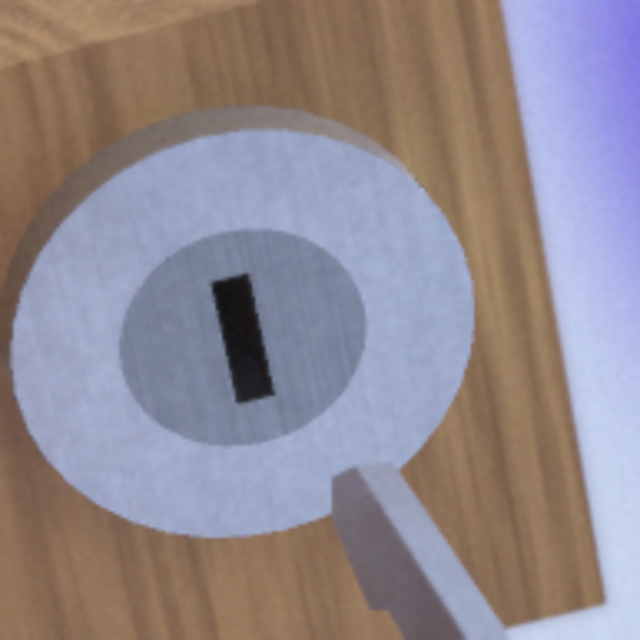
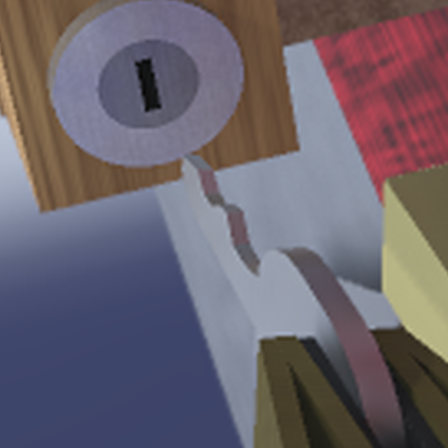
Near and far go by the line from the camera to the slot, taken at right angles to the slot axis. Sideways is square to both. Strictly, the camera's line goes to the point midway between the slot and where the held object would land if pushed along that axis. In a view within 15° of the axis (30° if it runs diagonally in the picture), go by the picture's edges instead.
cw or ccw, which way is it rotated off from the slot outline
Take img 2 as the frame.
cw
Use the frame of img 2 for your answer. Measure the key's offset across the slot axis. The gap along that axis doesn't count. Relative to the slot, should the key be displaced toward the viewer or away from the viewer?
Toward the viewer
